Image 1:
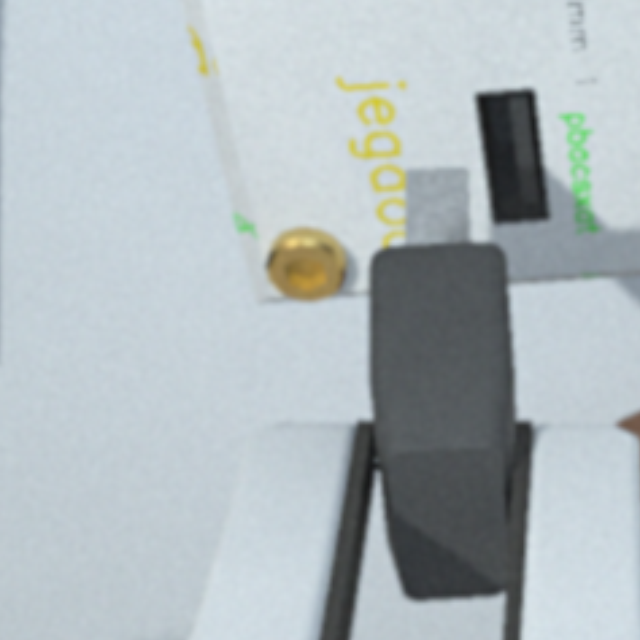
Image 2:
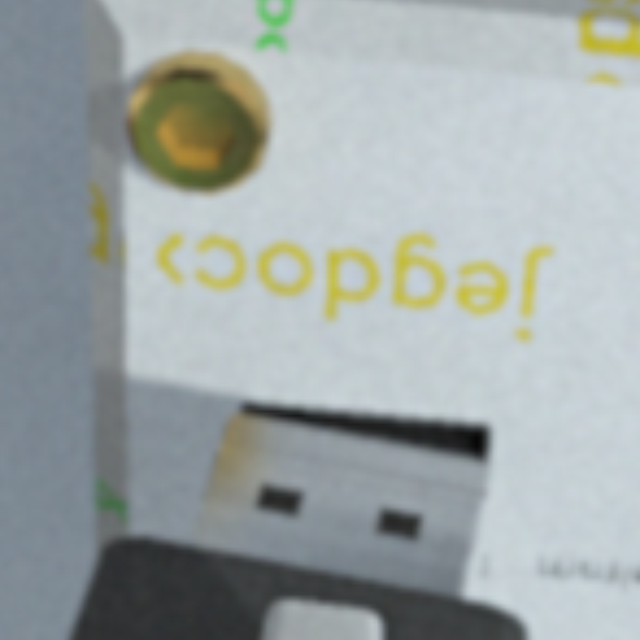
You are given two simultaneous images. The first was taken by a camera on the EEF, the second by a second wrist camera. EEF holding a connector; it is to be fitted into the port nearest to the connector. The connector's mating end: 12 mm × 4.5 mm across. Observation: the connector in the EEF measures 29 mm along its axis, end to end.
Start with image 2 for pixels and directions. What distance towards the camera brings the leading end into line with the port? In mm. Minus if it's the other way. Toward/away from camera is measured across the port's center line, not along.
-5.2
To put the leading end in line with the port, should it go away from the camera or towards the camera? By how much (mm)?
away, 5.2 mm
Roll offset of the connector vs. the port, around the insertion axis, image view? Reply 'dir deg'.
cw 4.5
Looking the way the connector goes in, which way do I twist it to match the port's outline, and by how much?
Counterclockwise, 4.5°
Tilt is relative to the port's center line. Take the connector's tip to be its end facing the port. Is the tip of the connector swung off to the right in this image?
Yes.
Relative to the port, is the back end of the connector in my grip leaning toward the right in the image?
No
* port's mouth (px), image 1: [513, 158]
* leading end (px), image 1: [440, 232]
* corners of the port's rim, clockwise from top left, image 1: [473, 92], [536, 87], [551, 221], [491, 225]
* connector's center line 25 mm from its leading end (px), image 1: [448, 477]
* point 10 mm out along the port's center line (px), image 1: [511, 233]
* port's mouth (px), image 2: [365, 452]
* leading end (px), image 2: [354, 473]
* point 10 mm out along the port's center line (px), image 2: [345, 573]
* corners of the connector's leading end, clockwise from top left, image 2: [228, 408], [491, 460], [477, 536], [220, 486]
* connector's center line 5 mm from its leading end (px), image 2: [336, 541]
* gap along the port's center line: 9.4 mm
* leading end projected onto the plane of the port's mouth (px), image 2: [372, 361]
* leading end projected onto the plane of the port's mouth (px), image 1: [445, 161]
